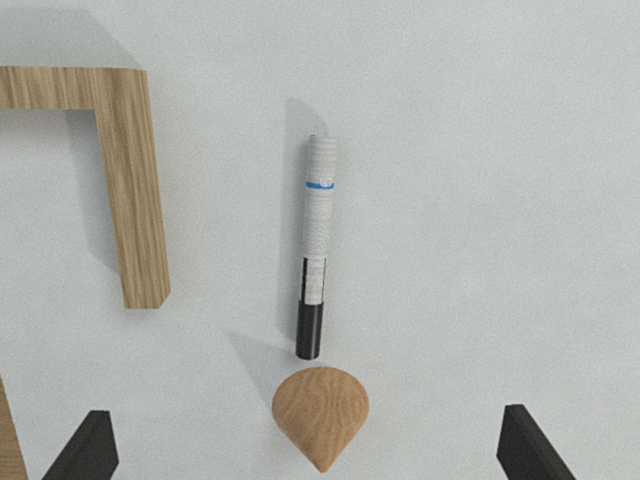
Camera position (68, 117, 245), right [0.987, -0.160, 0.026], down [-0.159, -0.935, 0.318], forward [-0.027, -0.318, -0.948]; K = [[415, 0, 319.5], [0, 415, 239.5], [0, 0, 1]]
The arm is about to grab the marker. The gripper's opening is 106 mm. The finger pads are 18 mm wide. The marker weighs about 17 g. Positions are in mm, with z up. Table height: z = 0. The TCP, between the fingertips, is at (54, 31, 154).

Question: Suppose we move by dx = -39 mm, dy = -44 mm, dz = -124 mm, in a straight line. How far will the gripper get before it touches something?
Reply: All the way

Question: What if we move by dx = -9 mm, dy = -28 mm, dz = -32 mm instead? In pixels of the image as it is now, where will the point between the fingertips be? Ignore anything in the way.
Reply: (297, 430)

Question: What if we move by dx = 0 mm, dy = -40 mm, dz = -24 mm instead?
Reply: (328, 470)
